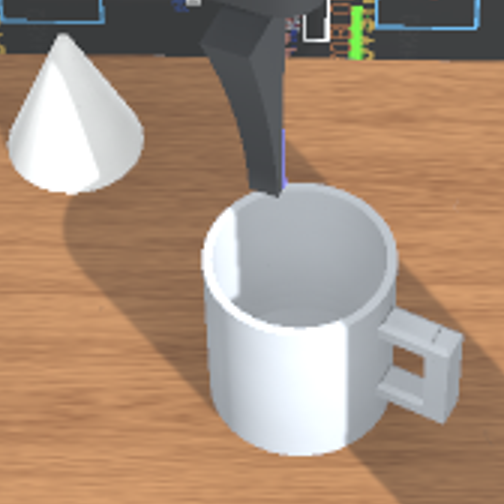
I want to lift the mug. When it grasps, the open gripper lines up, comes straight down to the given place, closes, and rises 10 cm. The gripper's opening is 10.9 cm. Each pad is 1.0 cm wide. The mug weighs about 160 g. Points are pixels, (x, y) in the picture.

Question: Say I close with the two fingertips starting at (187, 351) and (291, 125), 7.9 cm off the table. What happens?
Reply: The fingers miss it, and close on air.
